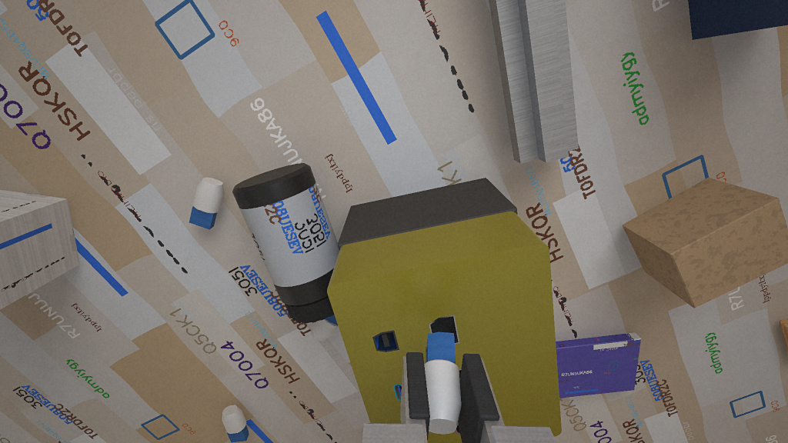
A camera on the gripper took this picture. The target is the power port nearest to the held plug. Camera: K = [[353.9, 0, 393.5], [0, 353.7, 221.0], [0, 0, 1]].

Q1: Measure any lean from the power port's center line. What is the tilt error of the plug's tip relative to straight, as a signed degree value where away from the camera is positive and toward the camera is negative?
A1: -16.7°

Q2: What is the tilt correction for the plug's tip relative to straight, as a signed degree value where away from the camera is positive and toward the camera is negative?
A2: +16.7°

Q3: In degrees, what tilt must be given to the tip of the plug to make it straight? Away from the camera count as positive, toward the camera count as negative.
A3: +16.7°

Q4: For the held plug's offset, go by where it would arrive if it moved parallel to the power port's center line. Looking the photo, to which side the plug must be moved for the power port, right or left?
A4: Right

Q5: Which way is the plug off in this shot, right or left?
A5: It's off to the left.

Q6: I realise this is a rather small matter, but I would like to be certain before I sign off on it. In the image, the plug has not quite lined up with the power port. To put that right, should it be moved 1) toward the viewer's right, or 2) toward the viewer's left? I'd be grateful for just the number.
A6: 1

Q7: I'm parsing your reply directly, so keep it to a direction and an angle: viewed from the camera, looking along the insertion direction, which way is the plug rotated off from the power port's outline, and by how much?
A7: clockwise 14.3°

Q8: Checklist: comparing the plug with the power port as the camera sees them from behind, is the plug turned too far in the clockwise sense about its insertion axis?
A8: Yes

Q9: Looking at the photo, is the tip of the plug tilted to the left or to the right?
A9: To the right.

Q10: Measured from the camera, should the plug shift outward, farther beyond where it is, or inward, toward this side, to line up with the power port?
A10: Outward
